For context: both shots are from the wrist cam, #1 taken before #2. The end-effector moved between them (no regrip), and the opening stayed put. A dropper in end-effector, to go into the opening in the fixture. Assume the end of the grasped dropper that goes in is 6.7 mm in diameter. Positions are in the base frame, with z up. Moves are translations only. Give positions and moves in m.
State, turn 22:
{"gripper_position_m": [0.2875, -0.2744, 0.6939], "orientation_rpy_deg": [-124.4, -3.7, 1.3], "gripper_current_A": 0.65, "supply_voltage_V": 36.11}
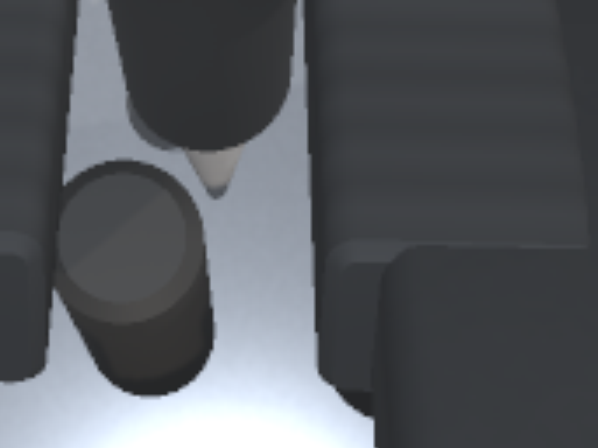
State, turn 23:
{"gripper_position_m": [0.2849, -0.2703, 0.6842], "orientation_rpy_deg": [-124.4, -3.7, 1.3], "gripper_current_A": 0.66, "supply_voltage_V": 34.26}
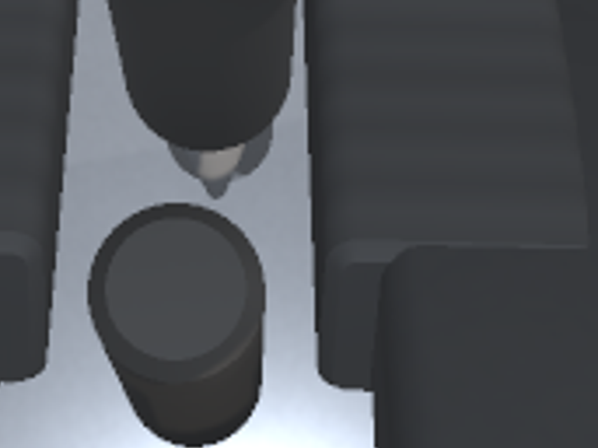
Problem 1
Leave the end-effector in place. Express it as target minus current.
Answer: [0.0000, 0.0000, 0.0000]
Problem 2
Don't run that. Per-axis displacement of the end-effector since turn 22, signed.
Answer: [-0.0026, 0.0041, -0.0097]
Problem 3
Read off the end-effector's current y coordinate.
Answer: -0.2703 m
